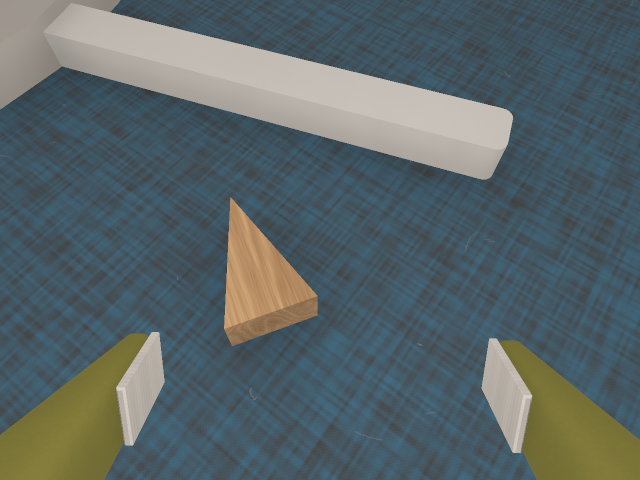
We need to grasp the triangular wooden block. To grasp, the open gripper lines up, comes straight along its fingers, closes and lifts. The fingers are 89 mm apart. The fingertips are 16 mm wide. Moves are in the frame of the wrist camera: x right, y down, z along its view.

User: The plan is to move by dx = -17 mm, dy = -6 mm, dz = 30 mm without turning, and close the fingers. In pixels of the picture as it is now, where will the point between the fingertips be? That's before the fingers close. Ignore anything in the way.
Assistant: (271, 320)

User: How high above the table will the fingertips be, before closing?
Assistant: 33 mm

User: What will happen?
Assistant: The fingers miss it, and close on air.

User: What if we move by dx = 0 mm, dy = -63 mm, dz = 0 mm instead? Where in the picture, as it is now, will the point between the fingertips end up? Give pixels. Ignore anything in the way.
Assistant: (323, 132)

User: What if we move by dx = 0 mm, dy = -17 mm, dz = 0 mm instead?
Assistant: (323, 299)

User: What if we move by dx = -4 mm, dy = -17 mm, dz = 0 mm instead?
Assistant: (308, 296)

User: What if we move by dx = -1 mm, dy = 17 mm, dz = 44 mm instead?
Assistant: (320, 377)

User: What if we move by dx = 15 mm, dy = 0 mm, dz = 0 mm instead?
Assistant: (377, 360)

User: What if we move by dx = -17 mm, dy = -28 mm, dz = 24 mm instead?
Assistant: (271, 255)

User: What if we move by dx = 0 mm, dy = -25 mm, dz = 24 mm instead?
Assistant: (322, 264)

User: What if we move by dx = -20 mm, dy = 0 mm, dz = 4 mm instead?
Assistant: (251, 354)
